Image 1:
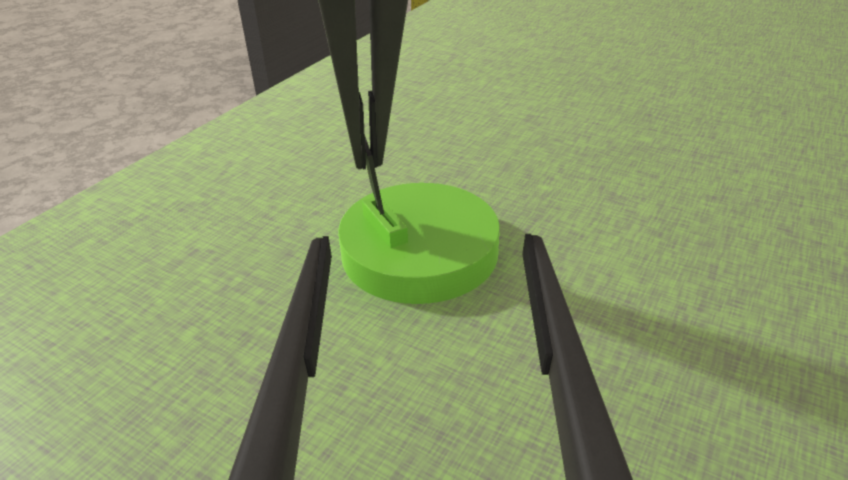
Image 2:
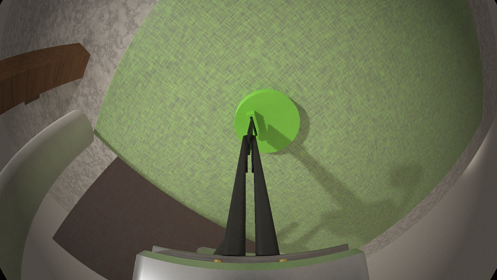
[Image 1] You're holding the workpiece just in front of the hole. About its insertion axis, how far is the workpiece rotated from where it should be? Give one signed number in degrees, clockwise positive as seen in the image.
+15°
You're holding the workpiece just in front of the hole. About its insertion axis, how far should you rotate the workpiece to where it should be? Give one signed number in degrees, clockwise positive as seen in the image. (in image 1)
-15°
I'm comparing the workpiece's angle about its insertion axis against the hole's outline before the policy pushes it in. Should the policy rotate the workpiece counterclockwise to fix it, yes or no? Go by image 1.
Yes.
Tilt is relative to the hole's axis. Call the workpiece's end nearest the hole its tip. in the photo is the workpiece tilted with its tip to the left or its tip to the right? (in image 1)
right
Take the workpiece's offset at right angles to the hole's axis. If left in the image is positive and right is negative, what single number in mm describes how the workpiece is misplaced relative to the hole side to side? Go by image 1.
+2.5 mm
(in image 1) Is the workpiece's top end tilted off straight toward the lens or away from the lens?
Toward the lens, 3 degrees.
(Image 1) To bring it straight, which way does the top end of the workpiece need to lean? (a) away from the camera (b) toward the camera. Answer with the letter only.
a
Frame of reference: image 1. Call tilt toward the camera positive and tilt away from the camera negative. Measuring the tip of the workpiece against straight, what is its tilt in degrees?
-3°
